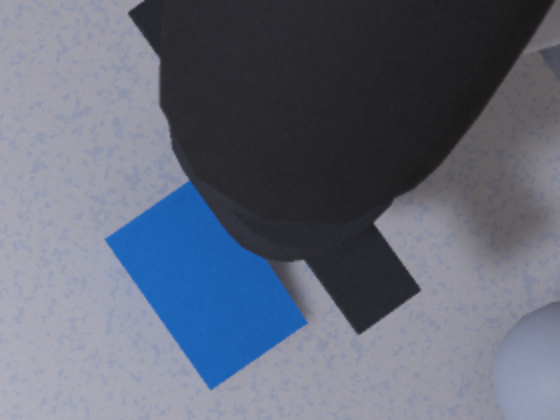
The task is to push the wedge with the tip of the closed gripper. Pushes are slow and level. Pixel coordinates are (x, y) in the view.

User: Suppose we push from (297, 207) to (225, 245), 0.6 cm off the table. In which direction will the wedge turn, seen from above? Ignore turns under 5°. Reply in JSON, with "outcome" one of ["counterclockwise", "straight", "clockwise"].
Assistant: {"outcome": "straight"}
